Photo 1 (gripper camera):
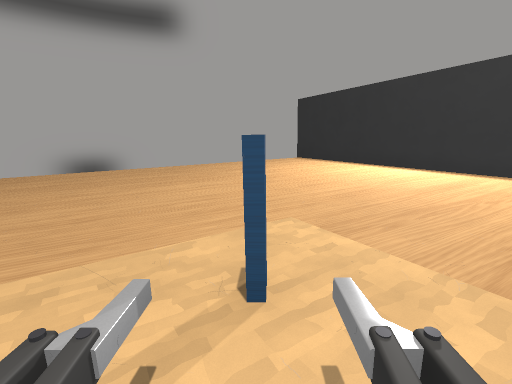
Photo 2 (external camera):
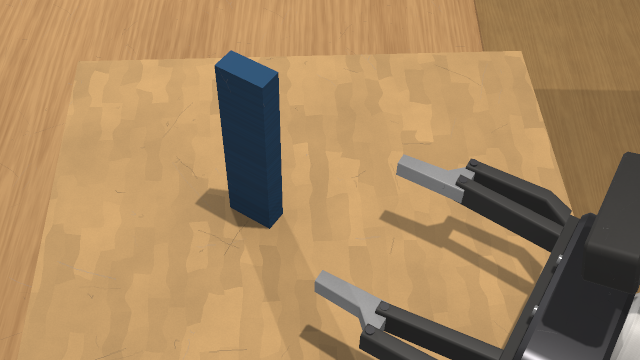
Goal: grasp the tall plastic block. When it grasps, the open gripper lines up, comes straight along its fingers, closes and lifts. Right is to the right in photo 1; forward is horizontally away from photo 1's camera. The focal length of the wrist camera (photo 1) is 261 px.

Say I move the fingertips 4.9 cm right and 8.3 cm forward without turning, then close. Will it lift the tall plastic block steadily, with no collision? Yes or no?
No
